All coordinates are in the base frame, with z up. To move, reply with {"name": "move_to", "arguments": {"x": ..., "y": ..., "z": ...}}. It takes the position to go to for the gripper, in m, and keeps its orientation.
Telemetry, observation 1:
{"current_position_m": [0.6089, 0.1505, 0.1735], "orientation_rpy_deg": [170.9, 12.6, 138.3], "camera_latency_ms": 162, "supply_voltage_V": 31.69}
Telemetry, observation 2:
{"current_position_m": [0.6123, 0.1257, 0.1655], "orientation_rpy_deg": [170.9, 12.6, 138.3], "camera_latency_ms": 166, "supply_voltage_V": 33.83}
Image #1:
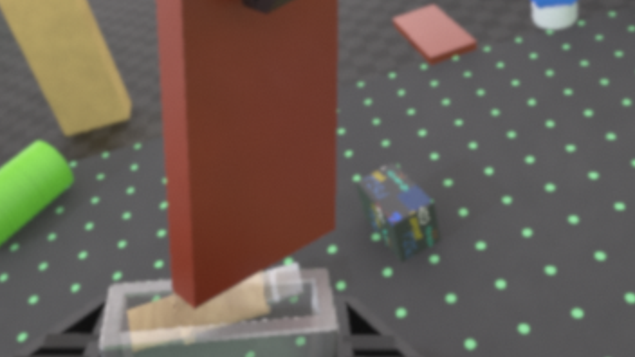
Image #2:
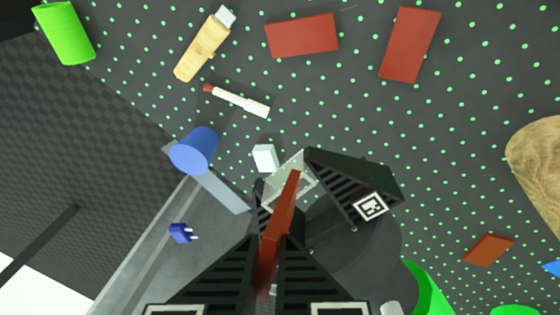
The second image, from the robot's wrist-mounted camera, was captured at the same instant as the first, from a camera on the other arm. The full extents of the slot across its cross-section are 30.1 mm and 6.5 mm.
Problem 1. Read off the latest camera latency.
166 ms
